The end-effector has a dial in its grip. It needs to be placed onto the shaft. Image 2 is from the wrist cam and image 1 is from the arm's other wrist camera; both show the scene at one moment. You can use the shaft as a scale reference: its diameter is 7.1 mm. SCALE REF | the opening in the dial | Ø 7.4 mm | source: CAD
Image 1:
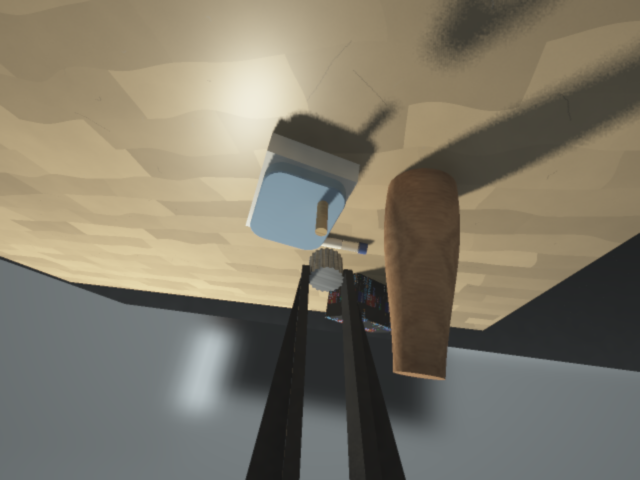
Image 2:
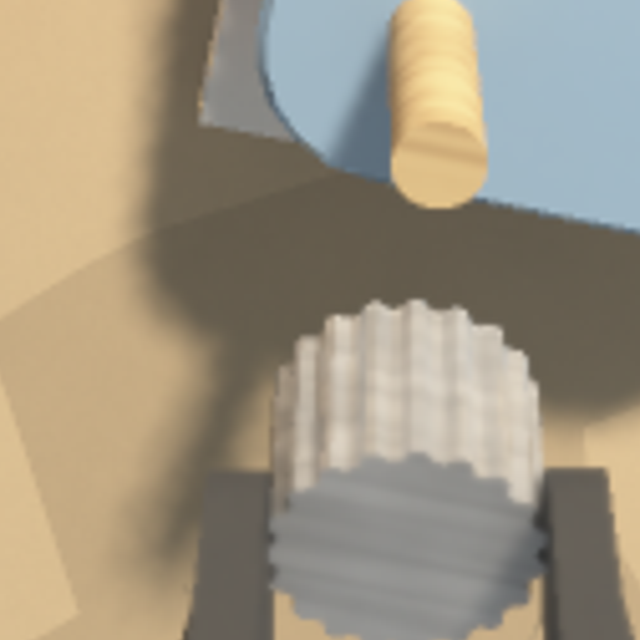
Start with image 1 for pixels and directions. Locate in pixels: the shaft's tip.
(321, 232)
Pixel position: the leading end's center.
(325, 260)
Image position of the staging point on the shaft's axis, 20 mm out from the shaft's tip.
(319, 258)
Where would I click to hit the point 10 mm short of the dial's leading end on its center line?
(325, 274)
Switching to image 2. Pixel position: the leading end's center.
(405, 402)
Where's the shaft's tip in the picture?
(439, 165)
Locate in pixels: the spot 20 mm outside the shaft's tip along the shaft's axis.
(448, 300)
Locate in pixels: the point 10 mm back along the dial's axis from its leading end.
(405, 509)
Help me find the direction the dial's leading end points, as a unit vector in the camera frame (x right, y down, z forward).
[0.01, -0.62, 0.79]
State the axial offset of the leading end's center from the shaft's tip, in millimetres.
25
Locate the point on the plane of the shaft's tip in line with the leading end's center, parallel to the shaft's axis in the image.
(399, 224)
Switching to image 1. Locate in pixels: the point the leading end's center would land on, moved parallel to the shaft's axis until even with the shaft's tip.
(327, 226)
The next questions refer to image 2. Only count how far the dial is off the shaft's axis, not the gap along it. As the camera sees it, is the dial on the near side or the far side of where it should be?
the far side
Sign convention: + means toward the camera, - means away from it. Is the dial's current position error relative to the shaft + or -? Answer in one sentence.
The error is -.
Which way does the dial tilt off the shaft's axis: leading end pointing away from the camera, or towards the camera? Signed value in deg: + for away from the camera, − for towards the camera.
-9
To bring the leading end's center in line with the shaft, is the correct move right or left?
Right
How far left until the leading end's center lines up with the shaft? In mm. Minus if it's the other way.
-3
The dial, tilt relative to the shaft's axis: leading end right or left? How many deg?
1° right
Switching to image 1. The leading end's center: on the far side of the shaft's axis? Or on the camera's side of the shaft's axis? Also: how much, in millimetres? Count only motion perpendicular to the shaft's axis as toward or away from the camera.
5 mm to the camera's side
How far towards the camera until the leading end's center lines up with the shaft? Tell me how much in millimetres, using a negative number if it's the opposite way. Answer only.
-5
